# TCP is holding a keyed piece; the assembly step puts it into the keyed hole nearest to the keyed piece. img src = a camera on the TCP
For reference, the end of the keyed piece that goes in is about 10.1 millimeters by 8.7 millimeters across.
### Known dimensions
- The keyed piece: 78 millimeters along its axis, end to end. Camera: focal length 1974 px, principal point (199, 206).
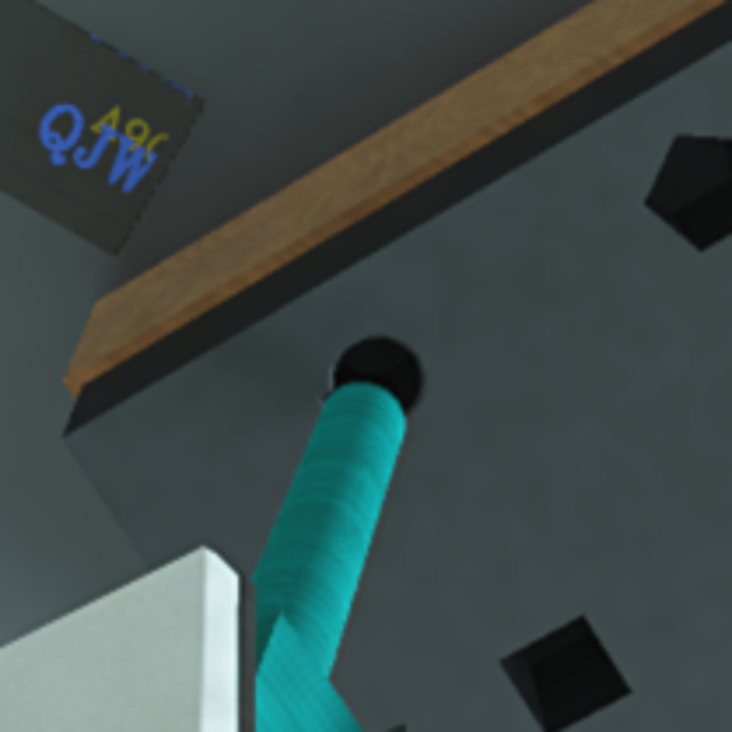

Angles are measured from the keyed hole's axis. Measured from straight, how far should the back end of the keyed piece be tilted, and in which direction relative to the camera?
5°, toward the camera

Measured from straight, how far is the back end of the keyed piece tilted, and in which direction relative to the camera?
5°, away from the camera

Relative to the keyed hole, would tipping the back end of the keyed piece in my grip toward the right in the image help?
Yes

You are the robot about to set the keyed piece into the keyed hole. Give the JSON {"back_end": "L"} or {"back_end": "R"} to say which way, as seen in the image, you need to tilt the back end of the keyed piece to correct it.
{"back_end": "R"}

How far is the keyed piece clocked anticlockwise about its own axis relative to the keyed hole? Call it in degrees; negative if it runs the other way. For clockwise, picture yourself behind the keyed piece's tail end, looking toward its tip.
2

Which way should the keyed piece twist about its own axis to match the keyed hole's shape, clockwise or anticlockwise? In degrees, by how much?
Clockwise, 2 degrees

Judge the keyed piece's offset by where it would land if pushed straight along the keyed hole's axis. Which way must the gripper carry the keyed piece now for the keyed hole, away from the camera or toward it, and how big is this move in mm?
Toward the camera, 2 mm.

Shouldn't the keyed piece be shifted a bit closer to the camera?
Yes
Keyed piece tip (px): (362, 420)
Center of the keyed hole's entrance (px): (377, 381)
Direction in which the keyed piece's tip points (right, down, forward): [0.22, -0.30, 0.93]
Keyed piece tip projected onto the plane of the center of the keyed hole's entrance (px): (361, 397)
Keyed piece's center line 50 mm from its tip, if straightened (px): (376, 624)
